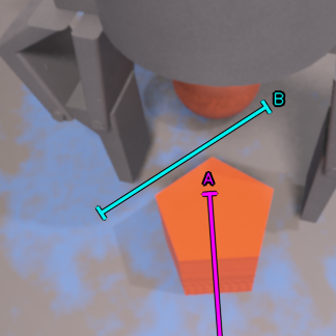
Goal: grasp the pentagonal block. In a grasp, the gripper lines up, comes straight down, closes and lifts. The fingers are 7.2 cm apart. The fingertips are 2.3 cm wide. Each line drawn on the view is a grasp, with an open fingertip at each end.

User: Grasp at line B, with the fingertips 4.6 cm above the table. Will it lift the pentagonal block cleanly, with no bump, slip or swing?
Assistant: No
